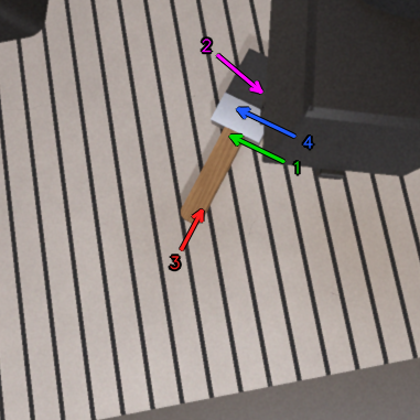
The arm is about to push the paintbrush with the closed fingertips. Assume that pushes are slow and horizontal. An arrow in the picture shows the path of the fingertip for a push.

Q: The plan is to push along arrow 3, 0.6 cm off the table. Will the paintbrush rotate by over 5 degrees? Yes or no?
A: No
